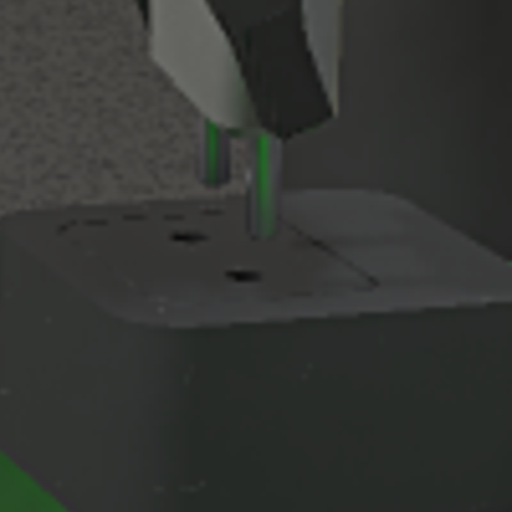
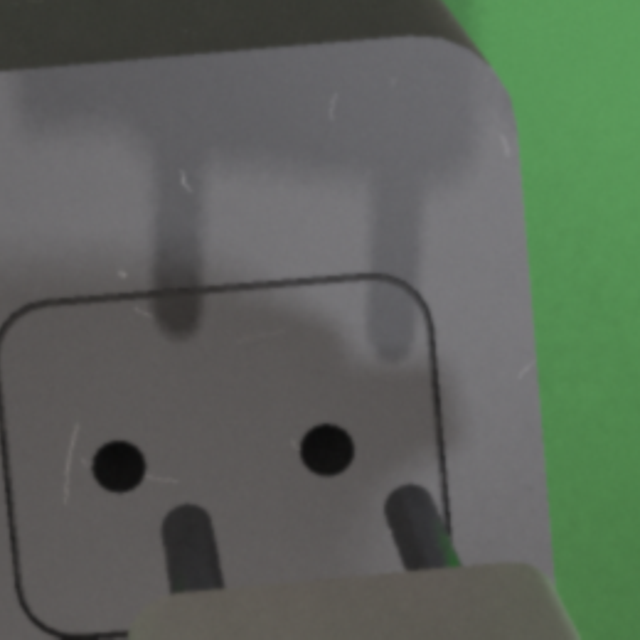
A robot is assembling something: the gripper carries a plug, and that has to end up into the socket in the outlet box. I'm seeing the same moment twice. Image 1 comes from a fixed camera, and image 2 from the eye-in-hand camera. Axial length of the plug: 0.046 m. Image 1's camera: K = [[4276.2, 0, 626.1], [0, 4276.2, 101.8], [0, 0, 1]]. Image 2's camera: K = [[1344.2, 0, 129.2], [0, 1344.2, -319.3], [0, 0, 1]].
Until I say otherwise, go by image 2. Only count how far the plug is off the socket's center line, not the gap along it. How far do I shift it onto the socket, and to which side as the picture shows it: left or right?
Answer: 5.9 mm to the left
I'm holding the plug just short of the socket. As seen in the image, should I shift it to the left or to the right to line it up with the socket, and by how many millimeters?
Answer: To the left, 5.9 mm
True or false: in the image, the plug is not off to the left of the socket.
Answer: True
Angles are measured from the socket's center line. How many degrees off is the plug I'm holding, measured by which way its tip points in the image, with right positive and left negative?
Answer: -5°
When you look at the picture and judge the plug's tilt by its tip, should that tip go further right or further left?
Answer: The tip should go further right.
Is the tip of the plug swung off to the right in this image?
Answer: No.
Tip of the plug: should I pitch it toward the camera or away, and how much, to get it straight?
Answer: Away, 3°
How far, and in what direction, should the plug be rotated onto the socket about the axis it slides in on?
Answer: 3 degrees counterclockwise
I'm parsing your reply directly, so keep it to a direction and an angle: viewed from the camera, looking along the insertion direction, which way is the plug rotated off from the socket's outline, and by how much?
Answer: clockwise 3°
